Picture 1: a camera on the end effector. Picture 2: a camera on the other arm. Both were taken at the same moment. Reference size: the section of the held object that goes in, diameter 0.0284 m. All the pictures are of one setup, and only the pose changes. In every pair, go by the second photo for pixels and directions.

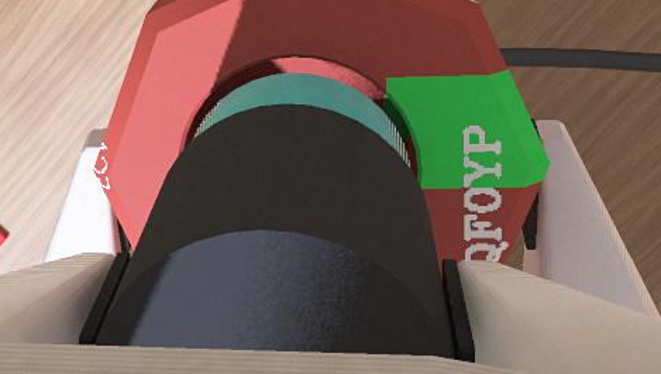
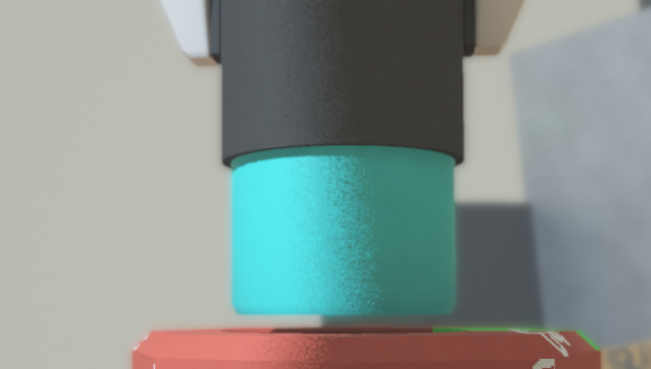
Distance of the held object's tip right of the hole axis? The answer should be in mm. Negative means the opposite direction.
0.0

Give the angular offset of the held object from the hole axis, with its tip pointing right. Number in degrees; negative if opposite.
0

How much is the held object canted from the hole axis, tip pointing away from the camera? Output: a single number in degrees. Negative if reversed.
0

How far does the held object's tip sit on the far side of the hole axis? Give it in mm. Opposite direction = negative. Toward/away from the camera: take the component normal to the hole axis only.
0.0
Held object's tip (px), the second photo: (343, 314)

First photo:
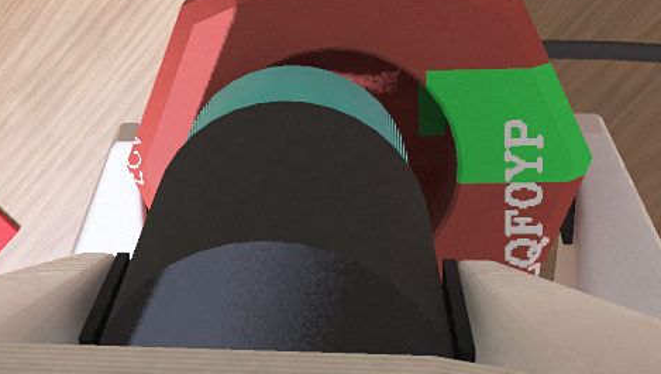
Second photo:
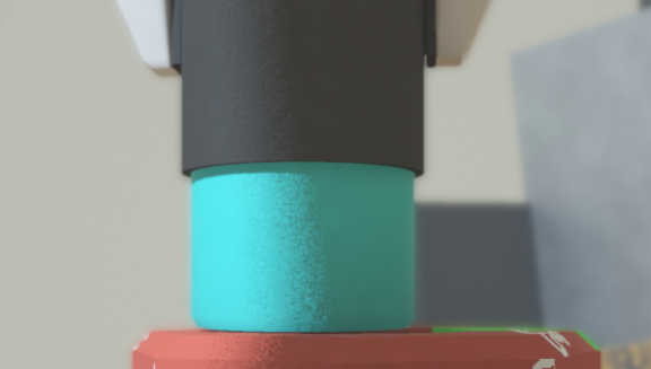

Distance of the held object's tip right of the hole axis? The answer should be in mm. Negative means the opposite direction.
-5.2

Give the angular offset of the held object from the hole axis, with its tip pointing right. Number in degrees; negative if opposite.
0

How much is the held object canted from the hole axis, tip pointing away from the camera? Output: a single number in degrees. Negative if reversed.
2

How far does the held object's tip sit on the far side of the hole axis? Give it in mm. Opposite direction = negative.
0.4
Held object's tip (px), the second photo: (302, 326)

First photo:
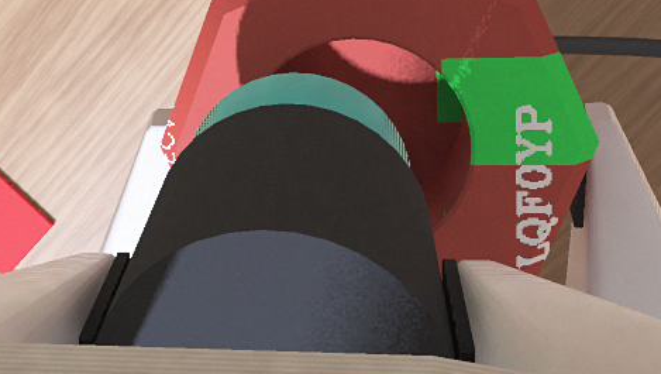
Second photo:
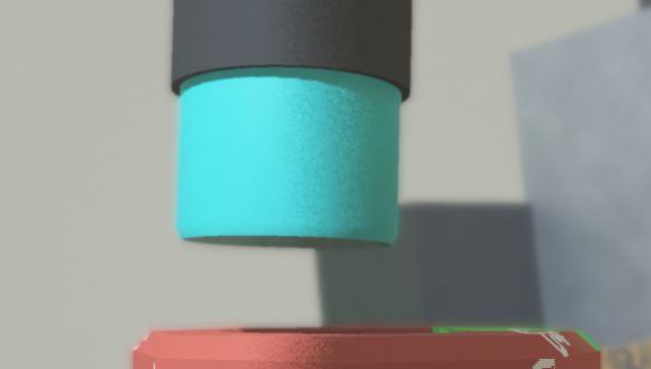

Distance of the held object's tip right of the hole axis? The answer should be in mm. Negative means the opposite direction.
-7.2

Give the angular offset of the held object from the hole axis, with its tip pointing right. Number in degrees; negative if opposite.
-2

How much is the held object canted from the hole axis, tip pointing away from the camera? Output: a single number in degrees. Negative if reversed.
0

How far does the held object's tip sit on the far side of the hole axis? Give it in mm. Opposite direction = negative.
0.7
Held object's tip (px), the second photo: (286, 243)
